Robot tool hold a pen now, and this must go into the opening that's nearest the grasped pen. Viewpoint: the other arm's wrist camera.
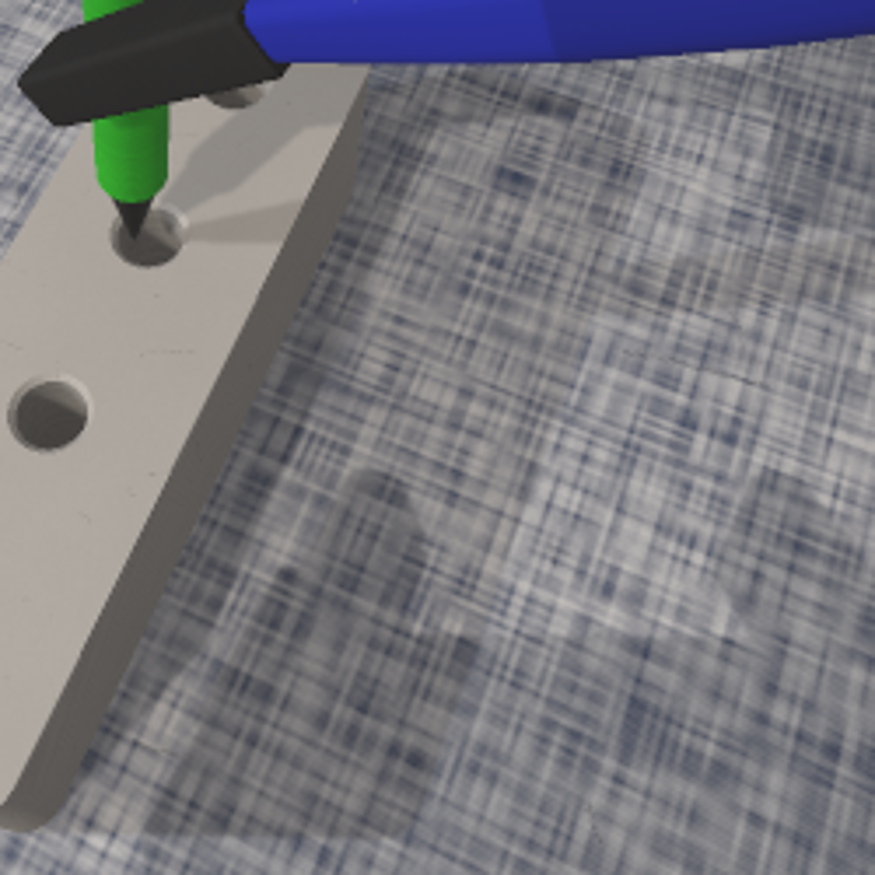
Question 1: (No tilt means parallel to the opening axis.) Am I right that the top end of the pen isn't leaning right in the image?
No

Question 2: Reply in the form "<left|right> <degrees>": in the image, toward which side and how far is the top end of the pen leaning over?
right 4.6

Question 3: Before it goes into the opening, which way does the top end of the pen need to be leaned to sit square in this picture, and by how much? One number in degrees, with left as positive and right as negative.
4.6°

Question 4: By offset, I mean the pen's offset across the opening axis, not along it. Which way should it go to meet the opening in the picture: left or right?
Right

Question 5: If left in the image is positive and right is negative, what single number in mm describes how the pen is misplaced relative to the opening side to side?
+3 mm
